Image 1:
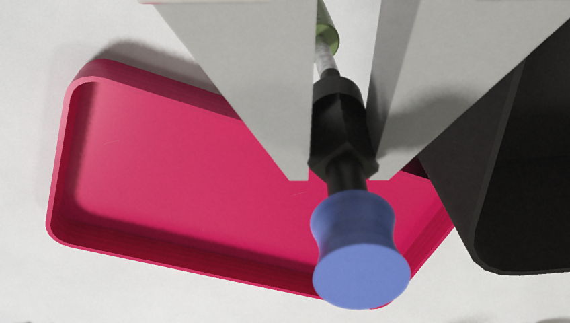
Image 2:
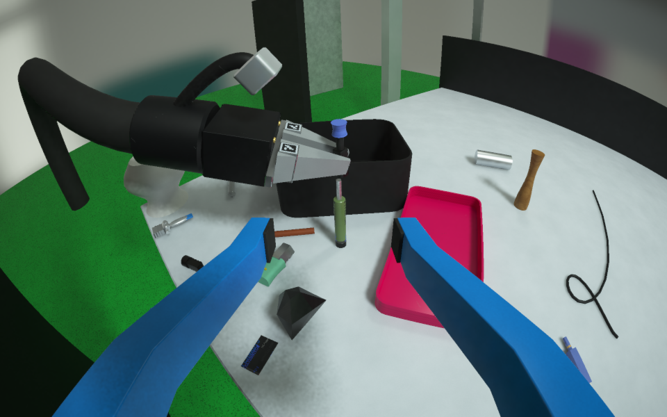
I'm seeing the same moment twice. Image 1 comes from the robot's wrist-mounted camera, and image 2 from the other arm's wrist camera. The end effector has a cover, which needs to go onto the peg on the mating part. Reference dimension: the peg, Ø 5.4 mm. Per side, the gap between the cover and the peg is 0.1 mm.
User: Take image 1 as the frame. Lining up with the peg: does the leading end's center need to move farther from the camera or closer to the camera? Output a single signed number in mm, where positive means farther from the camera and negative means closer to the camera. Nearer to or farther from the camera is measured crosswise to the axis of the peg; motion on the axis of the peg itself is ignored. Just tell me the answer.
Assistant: -2.8

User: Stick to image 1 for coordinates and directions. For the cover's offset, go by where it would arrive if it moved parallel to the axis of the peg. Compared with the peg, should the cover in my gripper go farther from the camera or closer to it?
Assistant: It should go closer to the camera.

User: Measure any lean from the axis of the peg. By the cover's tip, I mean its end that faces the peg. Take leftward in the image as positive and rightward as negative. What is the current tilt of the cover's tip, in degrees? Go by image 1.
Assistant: -4°

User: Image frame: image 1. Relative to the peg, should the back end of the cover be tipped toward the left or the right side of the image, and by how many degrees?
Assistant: Toward the right side, 4 degrees

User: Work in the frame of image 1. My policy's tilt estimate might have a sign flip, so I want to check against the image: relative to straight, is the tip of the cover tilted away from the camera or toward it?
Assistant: The tip is tilted away from the camera.

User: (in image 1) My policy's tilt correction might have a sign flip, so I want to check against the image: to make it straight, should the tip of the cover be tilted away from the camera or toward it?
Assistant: The tip should be tilted toward the camera.

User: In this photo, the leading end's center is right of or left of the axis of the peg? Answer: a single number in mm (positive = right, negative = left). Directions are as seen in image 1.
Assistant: -1.2
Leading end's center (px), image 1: x=333, y=101
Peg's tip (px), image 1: x=330, y=77
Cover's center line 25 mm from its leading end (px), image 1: x=342, y=158
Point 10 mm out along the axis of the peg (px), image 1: x=336, y=95
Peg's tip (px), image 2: x=338, y=180
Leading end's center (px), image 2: x=341, y=173
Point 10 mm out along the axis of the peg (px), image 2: x=338, y=171
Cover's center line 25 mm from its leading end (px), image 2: x=340, y=152
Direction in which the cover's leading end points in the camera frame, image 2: [0.06, 0.74, 0.67]
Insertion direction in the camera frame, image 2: [0.04, 0.80, 0.60]
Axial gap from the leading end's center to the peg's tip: 7.4 mm
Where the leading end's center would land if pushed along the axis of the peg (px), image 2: x=341, y=179
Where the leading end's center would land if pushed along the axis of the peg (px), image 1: x=329, y=88

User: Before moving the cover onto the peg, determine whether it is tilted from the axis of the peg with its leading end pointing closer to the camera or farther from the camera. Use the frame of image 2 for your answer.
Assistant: Farther

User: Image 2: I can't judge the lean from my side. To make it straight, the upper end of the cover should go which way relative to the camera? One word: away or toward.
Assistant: away
